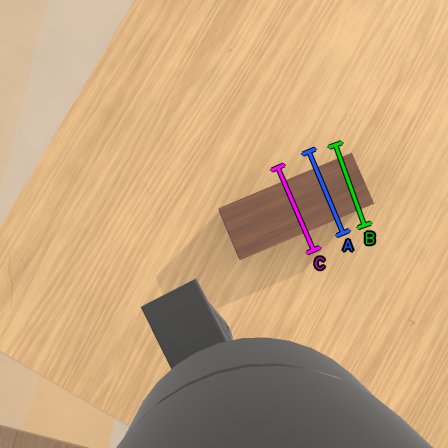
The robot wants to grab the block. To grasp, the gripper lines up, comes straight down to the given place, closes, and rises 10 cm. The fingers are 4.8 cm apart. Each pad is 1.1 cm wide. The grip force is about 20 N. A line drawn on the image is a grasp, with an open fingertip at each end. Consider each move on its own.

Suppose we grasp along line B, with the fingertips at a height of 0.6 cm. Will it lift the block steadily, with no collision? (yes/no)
yes

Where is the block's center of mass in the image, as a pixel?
(293, 207)

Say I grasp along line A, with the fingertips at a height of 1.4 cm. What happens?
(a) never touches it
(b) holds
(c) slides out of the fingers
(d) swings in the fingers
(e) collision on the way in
b
